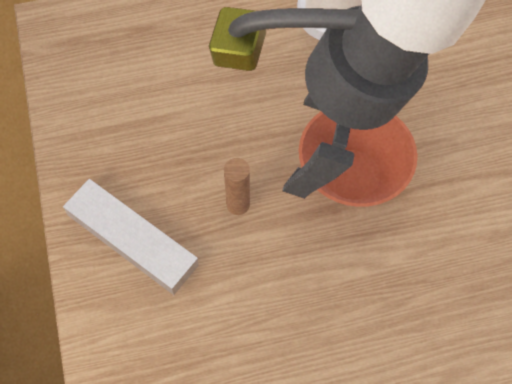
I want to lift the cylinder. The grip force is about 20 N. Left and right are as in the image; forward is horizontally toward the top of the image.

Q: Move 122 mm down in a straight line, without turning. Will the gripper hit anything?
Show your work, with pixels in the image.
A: Path of the gripper's tip: (304, 147) to (297, 202)
Height above the table: 137 mm to 15 mm
After 83 mm, a finger hits the bowl at (302, 147).
Answer: Yes.
